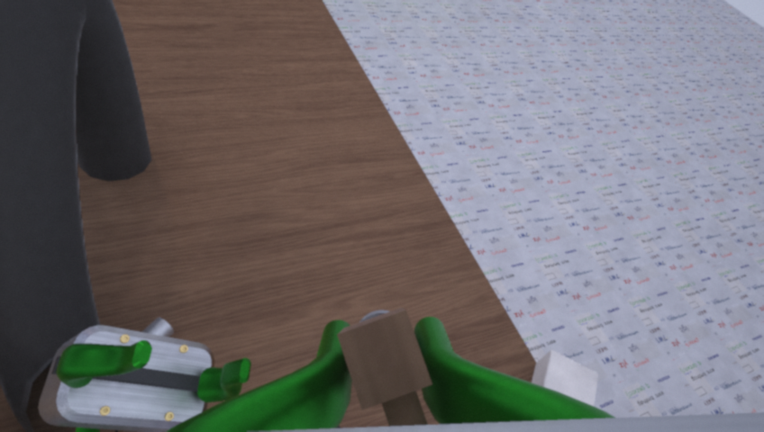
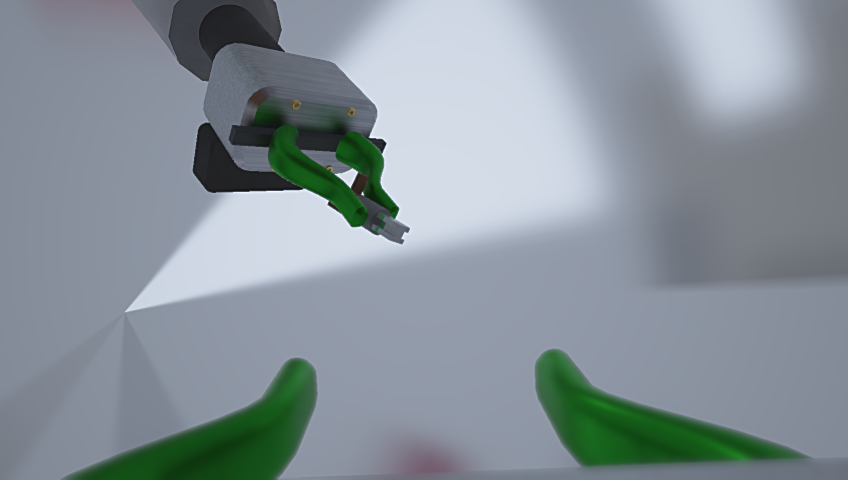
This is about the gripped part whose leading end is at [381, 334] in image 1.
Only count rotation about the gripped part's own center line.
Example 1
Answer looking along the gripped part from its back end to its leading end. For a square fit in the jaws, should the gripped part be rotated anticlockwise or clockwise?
clockwise
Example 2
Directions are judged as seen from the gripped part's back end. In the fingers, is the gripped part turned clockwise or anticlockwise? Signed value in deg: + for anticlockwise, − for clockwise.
17.4
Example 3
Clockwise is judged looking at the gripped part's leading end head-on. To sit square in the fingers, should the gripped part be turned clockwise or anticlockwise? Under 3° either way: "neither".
anticlockwise
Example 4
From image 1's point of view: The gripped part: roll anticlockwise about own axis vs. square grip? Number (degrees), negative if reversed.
17.4
